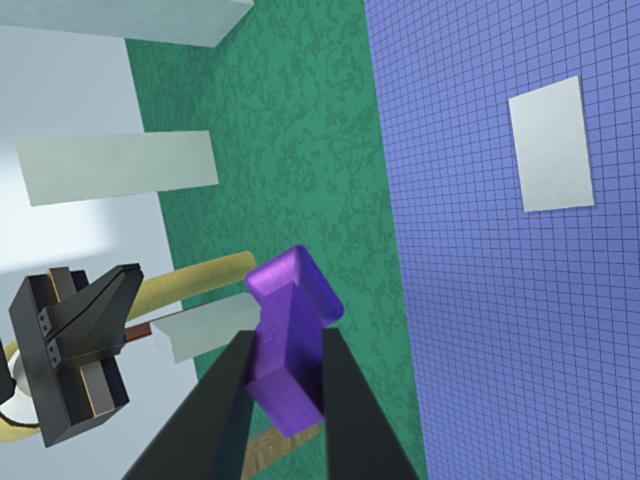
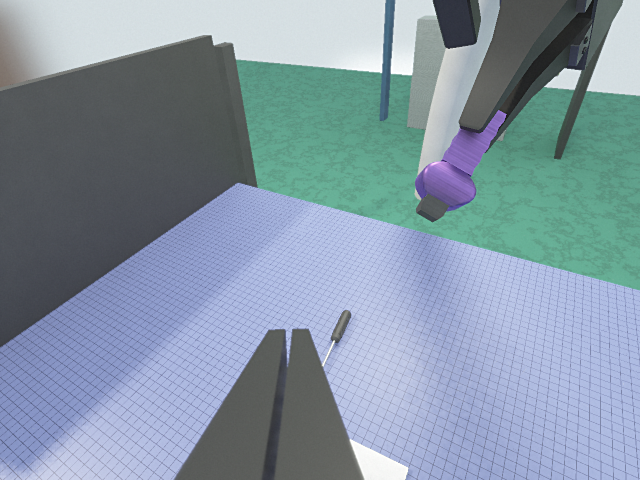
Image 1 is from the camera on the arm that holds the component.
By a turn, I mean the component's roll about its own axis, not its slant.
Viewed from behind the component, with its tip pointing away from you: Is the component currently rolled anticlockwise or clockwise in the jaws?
anticlockwise
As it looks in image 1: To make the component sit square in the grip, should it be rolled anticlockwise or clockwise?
clockwise
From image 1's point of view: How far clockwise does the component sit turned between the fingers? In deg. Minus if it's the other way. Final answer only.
-30
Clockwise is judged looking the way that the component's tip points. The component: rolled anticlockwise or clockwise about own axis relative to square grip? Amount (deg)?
anticlockwise, 30 degrees
